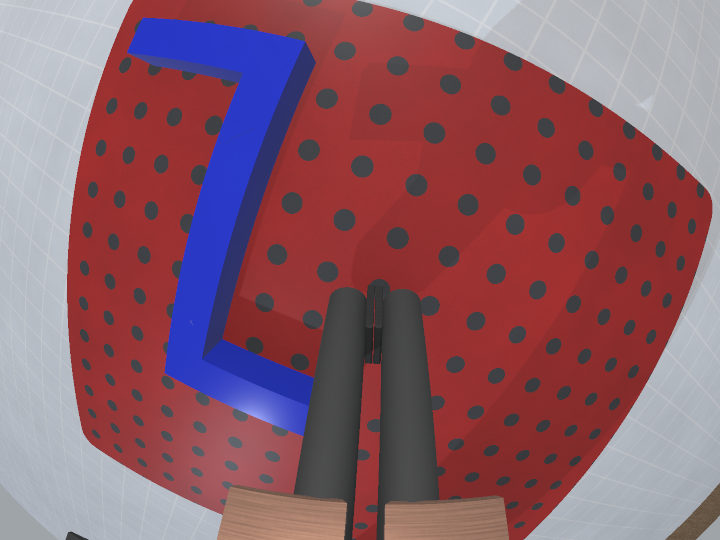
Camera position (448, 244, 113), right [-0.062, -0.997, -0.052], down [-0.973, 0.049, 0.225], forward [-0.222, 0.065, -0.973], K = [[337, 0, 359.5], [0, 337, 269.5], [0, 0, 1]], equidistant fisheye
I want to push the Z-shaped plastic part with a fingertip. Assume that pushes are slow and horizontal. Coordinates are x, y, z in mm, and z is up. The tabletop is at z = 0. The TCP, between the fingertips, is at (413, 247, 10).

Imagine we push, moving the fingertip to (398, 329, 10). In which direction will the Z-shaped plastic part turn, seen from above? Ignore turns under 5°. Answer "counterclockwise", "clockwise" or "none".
clockwise
